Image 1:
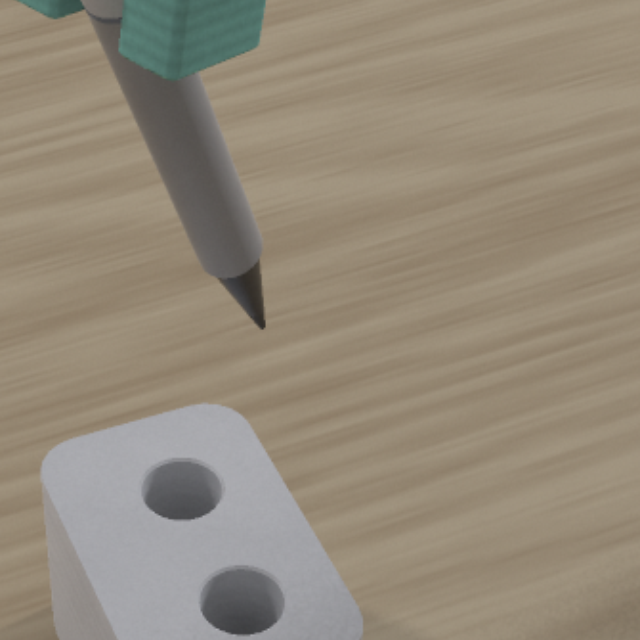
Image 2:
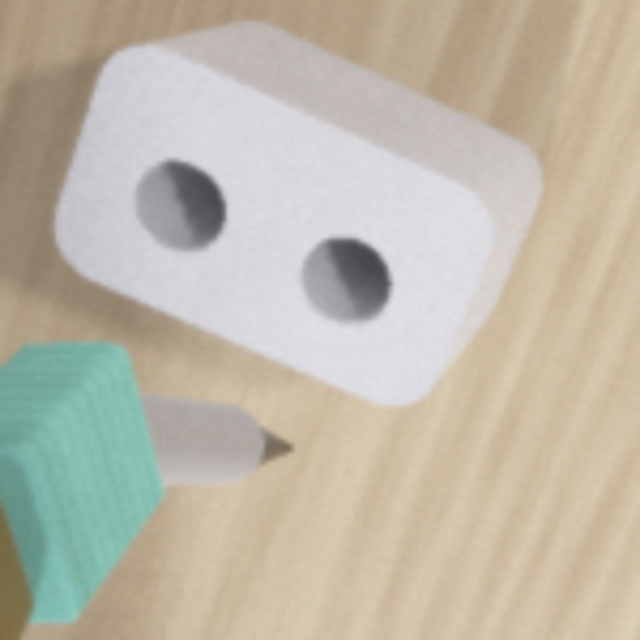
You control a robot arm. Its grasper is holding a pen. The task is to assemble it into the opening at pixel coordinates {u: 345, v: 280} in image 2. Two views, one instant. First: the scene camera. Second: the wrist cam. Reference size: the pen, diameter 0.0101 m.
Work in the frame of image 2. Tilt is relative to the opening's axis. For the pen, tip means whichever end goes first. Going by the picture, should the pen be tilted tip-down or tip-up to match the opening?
tip-up
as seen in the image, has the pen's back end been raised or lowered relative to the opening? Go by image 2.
it's been raised.
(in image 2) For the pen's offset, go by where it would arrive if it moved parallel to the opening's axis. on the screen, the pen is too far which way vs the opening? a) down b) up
a
